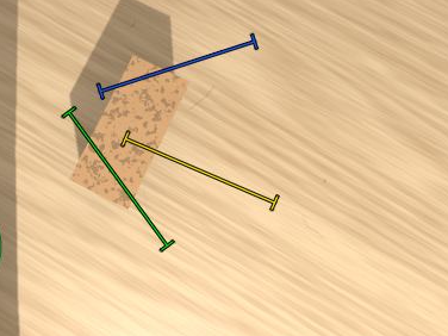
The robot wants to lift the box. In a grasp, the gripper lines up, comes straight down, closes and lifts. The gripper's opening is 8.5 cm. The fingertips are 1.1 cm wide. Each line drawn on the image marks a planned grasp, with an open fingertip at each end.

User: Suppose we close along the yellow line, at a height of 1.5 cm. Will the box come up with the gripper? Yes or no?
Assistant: No
